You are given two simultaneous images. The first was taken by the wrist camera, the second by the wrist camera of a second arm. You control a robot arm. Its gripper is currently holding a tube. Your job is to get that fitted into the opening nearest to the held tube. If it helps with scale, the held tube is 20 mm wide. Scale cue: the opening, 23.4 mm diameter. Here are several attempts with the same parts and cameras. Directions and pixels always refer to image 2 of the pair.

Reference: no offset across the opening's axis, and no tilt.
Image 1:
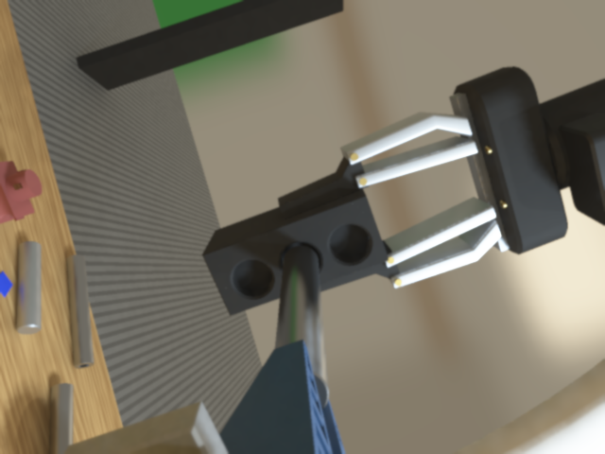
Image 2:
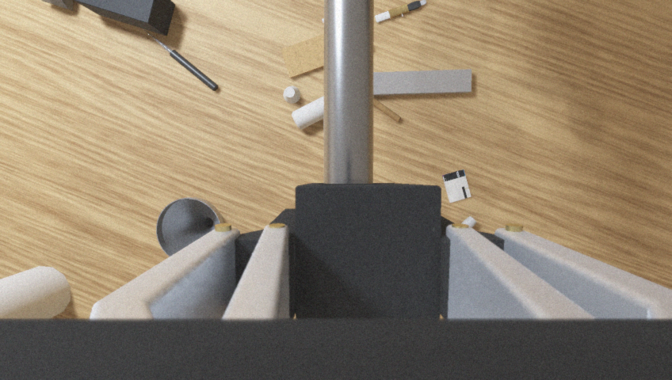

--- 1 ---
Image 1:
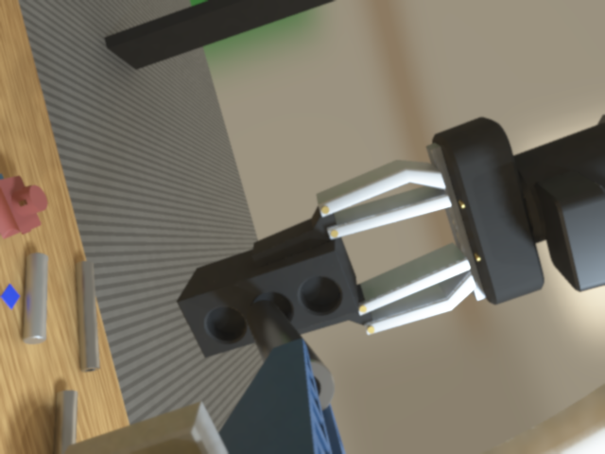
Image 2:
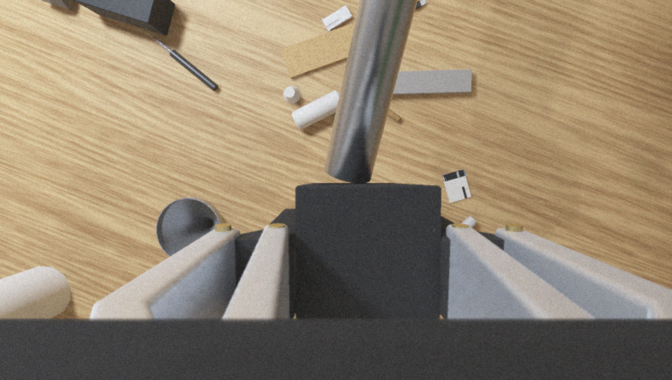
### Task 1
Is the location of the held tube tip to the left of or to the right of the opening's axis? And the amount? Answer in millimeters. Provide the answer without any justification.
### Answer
0 mm
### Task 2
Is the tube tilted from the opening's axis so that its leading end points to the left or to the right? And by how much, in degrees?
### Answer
Left, 13°
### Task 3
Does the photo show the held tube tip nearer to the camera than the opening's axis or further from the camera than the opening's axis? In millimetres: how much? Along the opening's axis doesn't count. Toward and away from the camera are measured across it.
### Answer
Further, 5 mm
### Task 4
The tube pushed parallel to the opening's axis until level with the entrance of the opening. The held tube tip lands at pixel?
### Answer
[347, 183]
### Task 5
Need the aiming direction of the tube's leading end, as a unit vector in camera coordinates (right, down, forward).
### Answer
[-0.20, 0.91, 0.36]
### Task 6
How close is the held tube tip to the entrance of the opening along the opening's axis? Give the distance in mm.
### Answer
4 mm

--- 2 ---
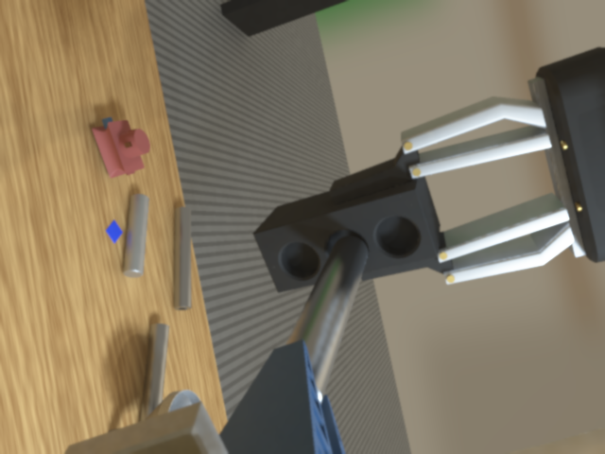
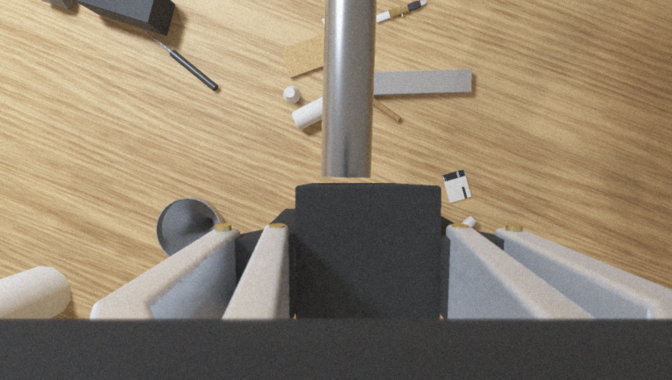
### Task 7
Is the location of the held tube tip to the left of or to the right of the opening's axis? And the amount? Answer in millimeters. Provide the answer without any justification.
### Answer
Left, 1 mm
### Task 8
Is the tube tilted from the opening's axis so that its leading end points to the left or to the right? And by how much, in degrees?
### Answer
Left, 2°
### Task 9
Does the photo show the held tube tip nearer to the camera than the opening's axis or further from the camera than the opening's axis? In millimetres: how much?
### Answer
Nearer, 3 mm
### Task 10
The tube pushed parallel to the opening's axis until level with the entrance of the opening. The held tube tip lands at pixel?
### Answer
[345, 183]
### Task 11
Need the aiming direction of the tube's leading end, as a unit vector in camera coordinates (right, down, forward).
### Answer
[-0.03, 1.00, 0.07]
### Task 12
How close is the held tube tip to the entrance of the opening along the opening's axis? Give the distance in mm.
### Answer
3 mm
